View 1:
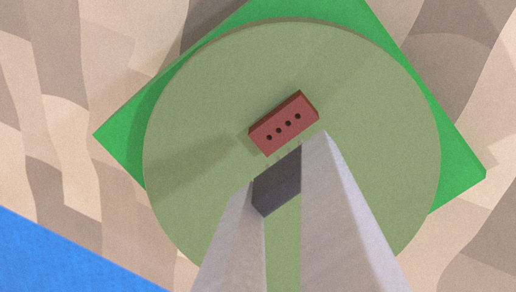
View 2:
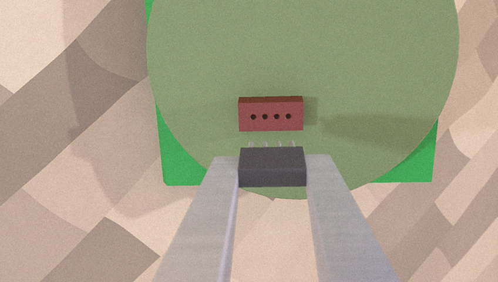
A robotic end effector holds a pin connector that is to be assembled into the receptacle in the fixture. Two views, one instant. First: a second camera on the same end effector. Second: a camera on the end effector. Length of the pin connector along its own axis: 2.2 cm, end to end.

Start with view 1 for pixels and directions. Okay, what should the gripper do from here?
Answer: It's lined up and straight, so slide it straight in.
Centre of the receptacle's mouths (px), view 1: x=283, y=127
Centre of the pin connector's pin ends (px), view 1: x=283, y=154
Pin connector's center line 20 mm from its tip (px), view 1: x=284, y=188
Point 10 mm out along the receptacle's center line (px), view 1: x=283, y=138
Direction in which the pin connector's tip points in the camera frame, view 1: [0.04, -0.36, 0.93]
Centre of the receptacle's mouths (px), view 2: x=270, y=116
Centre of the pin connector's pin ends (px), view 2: x=271, y=143
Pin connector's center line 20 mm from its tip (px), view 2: x=272, y=175
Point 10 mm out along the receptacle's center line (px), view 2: x=271, y=127
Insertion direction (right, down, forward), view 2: [0.04, -0.35, 0.93]
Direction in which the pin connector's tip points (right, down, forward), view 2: [0.03, -0.35, 0.94]
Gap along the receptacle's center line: 21.6 mm
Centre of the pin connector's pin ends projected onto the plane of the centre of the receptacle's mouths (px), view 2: x=270, y=117
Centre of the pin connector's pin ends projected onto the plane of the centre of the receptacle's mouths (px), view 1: x=283, y=126
